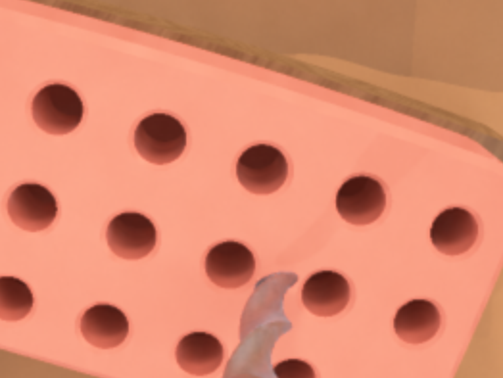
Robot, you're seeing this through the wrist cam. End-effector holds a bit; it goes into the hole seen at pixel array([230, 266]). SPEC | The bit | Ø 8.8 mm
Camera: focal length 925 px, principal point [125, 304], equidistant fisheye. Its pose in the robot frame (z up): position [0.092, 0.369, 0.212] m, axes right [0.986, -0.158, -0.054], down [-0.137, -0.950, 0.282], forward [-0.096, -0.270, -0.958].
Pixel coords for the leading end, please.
[276, 282]
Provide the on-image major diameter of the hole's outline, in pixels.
51
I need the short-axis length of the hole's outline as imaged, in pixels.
48
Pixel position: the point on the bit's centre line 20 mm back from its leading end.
[265, 326]
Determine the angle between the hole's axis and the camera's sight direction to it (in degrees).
19.9
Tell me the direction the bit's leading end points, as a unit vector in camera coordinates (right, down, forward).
[0.23, -0.37, 0.90]
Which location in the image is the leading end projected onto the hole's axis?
[230, 274]
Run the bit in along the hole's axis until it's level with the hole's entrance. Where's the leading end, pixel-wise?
[274, 275]
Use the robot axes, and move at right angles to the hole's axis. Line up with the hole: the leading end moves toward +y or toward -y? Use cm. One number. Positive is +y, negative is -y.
0.28
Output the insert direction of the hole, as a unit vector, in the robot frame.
[0.05, 0.10, -0.99]
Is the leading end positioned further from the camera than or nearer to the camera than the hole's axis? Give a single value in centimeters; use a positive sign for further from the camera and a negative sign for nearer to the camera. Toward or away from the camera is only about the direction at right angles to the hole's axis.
0.28
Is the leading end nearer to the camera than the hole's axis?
no
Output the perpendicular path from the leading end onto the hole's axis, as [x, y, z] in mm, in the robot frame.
[-8.0, 2.8, -0.1]
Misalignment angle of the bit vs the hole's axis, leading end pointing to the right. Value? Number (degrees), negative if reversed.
8.6
